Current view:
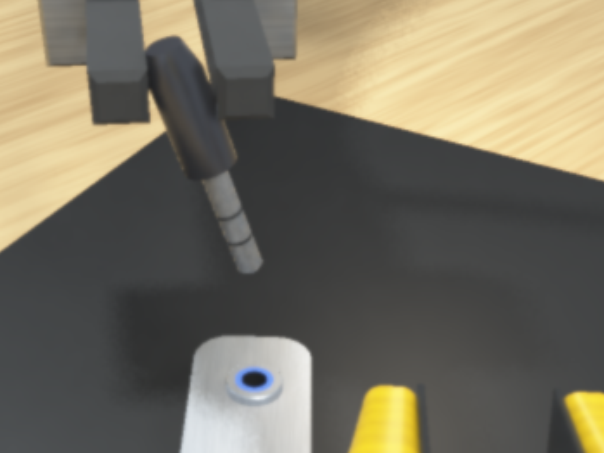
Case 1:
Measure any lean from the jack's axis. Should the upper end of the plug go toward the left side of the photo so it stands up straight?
No
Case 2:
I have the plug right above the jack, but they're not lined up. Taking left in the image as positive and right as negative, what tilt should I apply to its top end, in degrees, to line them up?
-17.6°
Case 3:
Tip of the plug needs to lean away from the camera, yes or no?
No
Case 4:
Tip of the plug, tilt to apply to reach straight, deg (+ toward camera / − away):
2.1°
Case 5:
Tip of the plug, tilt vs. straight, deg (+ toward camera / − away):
-2.1°
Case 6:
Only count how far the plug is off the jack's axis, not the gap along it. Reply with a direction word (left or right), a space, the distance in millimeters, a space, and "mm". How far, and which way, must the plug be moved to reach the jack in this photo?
right 0.7 mm
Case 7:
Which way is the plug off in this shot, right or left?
It's off to the left.
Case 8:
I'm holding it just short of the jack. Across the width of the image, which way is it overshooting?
To the left.
